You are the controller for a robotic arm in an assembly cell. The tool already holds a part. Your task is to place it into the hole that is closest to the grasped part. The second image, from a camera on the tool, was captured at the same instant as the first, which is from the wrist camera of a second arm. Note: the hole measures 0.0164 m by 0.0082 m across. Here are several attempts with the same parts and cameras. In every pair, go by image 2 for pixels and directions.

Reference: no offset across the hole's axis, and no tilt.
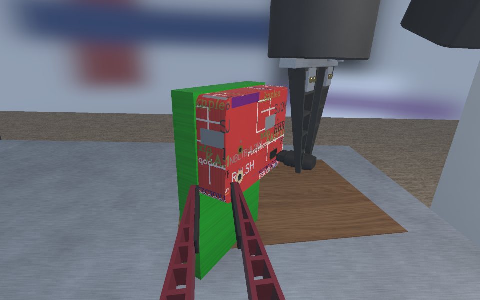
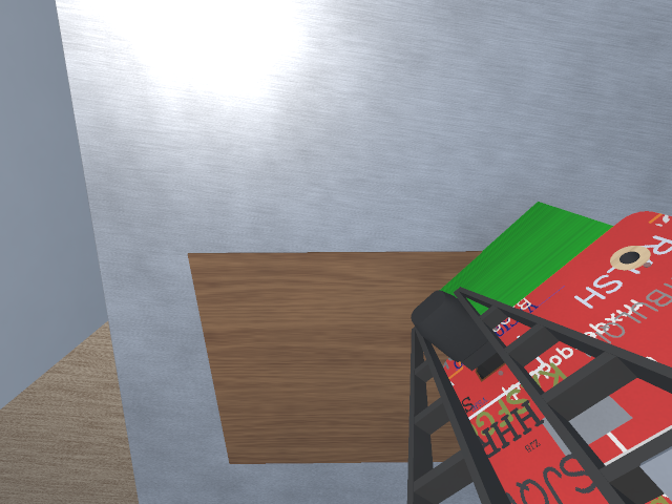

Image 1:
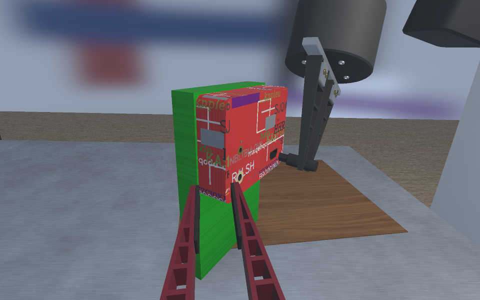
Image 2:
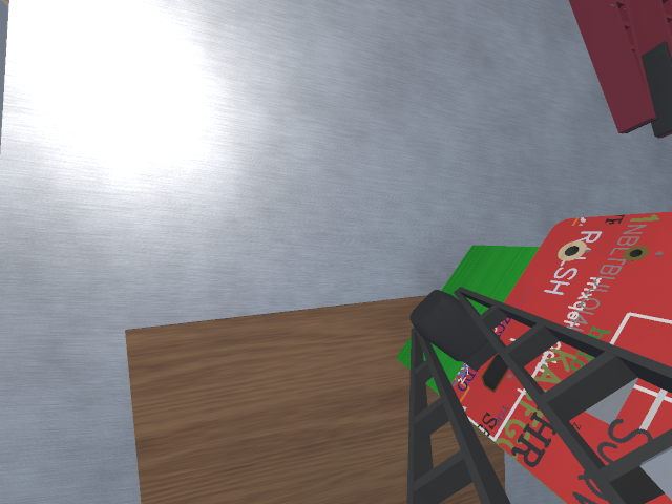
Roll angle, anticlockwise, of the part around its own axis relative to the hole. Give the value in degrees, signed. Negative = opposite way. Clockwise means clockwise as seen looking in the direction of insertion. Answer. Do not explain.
-23.6

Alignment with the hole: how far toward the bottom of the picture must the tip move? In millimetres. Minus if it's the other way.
3

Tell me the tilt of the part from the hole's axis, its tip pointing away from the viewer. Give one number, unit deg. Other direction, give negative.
-2.3

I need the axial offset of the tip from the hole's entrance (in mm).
9 mm

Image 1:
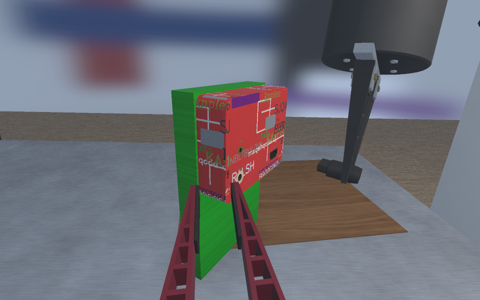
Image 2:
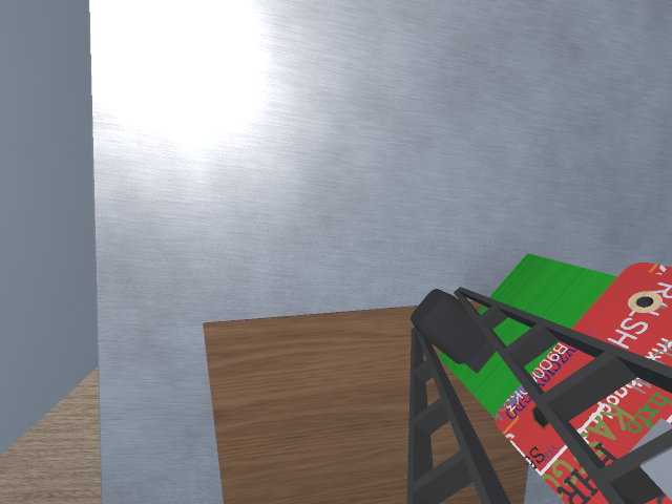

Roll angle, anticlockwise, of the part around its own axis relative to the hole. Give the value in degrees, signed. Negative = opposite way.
1.9

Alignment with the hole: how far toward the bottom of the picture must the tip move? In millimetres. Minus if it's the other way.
0

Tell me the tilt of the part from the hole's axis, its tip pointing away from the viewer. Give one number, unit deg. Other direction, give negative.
-2.5

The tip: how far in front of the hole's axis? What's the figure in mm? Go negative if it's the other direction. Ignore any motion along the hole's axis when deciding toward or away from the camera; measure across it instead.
0

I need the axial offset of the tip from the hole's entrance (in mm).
46 mm

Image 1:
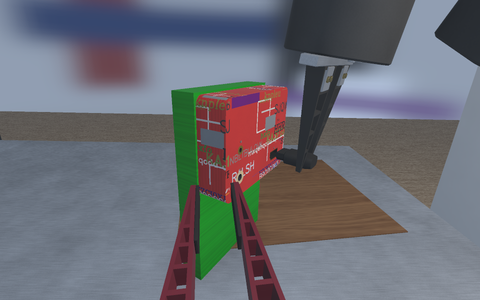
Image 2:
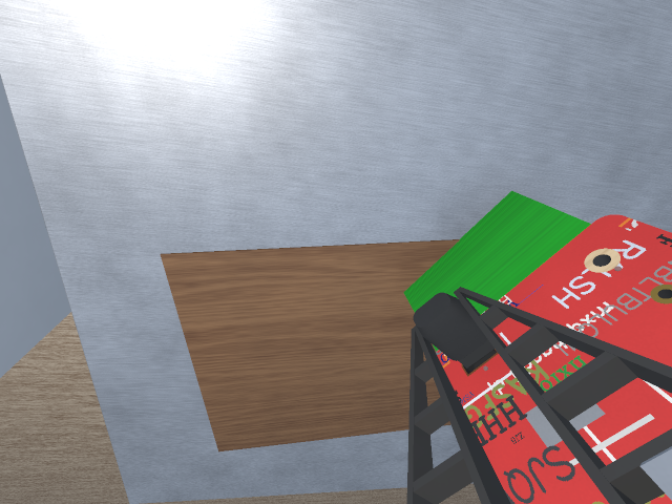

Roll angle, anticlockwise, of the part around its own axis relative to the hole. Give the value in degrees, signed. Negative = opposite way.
0.0

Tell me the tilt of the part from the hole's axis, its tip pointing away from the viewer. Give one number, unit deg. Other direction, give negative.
0.8

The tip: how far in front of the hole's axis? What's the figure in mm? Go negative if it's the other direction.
4

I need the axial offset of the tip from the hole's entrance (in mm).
8 mm
